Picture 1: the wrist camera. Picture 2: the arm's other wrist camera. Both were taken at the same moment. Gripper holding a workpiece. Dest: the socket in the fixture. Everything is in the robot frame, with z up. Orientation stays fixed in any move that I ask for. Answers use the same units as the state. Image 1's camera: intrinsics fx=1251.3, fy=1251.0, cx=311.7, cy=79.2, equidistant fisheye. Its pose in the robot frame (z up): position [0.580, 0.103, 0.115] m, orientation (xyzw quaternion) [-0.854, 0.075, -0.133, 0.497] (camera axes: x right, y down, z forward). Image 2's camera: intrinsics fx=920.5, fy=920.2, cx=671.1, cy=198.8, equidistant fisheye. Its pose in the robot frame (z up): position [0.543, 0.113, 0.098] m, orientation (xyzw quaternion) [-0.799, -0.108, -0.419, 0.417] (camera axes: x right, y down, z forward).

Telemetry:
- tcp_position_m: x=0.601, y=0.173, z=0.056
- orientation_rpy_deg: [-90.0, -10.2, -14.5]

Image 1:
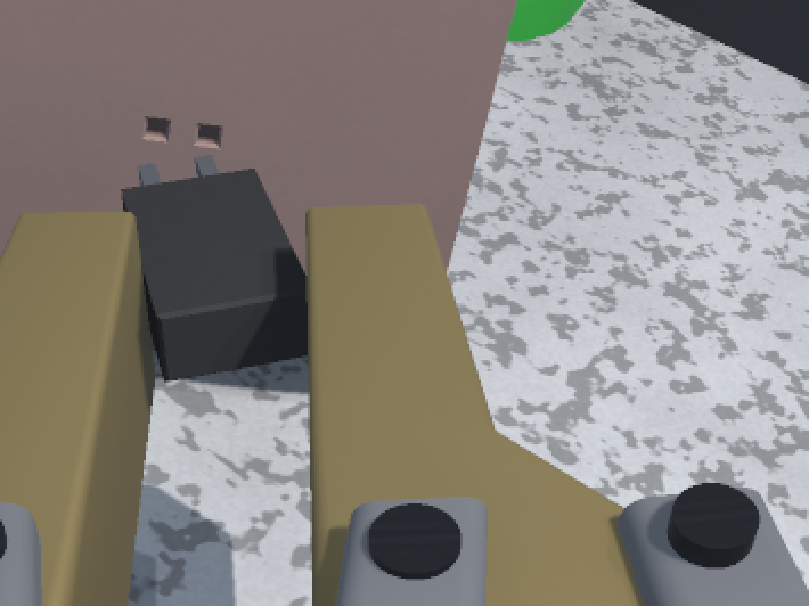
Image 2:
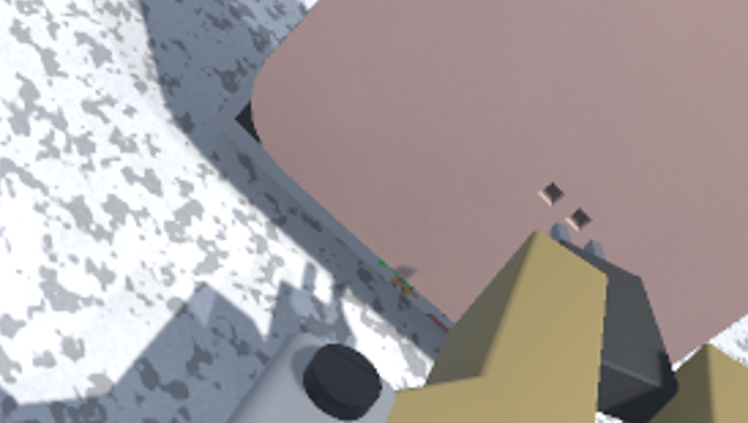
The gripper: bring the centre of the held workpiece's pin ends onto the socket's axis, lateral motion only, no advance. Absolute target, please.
x=0.601, y=0.173, z=0.053
